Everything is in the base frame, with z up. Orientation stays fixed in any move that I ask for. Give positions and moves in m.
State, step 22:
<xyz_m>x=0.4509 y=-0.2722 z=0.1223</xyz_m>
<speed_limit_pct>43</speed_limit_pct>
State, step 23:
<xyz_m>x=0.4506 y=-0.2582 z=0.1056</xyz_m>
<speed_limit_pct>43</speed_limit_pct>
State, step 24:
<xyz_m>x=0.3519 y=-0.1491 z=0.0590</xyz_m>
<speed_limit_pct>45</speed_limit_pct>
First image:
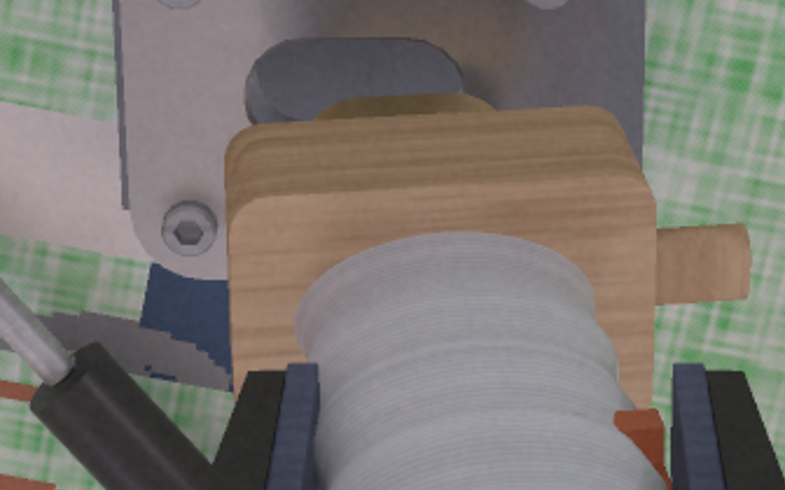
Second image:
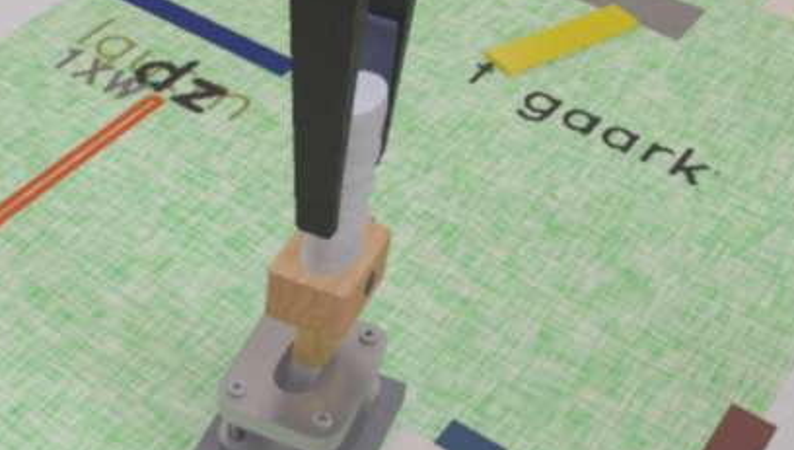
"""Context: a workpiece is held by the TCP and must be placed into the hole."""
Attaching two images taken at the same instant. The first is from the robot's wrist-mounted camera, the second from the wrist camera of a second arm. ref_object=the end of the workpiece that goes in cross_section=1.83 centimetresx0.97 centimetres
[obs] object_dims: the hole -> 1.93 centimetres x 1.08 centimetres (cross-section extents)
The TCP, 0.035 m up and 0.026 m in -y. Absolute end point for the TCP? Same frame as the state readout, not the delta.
x=0.3519 y=-0.1751 z=0.0940
